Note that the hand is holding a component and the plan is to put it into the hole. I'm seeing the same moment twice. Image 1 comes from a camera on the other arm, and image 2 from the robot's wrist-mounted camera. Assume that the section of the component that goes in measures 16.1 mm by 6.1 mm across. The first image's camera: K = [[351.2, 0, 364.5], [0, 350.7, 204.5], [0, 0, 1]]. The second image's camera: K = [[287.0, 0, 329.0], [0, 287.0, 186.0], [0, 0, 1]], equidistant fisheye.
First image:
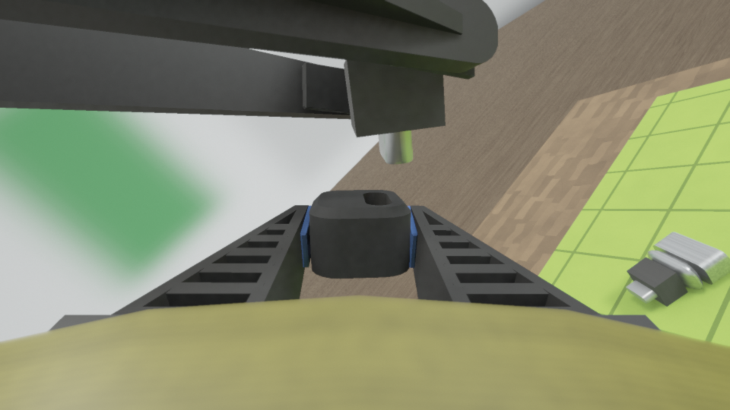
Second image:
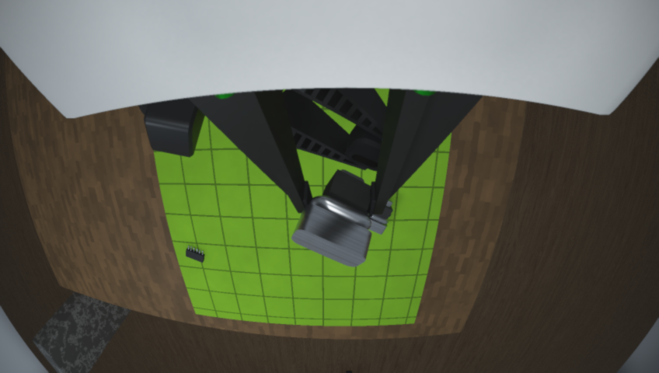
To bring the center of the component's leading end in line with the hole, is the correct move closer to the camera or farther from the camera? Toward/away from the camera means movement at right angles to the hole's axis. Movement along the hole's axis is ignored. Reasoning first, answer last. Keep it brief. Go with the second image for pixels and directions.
The second image: tip at [351, 177], hole at [365, 161]
The first image: tip at [395, 156], hole at [376, 198]
Let g be the gap along the axis, d the offset away from the second image's camera, and s the offset to the right in the second image
s ≈ -5.5 mm
In the second image it looks 10.0 mm out along the axis: 0.82 g + 0.58 d + 0.01 s = 10.0
In the first image it looks 4.4 mm across the axis (right is positive): 0.91 d - 0.41 s = 4.4
Solving: g = 10.6 mm, d = 2.4 mm
Answer: closer
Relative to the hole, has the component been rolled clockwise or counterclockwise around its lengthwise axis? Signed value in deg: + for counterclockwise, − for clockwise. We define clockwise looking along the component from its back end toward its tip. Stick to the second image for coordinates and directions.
1
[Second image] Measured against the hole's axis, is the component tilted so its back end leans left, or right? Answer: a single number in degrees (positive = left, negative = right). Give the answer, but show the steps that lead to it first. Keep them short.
Tip at [351, 177]
30 mm back along its center line: [337, 221]
If it were straight, that would be at [340, 226]
The difference has a component of 4.1 px left
At about 2.01 px/mm, that's 4.1 / 2.01 = 2.0 mm
Its back end leans asin(2.0 / 30) = 4° that way, so its tip points right
Answer: 4
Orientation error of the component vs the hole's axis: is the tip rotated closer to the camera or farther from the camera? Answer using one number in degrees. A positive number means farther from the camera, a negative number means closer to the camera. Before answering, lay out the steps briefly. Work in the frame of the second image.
Tip at [351, 177]
30 mm back along its center line: [337, 221]
If it were straight, that would be at [340, 226]
The difference has a component of 3.4 px closer to the camera
At about 0.74 px/mm, that's 3.4 / 0.74 = 4.6 mm
Its back end leans asin(4.6 / 30) = 9° that way, so its tip points farther from the camera
Answer: 9
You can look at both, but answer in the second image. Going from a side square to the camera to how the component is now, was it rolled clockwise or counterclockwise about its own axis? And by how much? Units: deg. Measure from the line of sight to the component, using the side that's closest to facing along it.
14° clockwise
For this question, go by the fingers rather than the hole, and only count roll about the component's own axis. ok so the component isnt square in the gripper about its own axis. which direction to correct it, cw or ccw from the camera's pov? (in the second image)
ccw
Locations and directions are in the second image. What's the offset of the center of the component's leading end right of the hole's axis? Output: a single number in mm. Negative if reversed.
-5.5
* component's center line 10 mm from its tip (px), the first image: [391, 113]
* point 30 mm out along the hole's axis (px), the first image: [377, 72]
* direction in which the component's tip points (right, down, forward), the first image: [0.12, 0.94, 0.33]
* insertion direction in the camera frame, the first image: [0.00, 0.98, 0.22]
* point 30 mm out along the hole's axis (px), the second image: [355, 208]
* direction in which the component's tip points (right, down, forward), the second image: [0.28, -0.75, 0.60]
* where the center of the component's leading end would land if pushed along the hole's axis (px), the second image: [355, 161]
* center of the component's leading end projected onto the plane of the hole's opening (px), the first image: [395, 201]
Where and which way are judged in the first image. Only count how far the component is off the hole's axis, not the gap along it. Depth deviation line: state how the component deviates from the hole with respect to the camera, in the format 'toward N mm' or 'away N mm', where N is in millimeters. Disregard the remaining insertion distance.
toward 3.9 mm
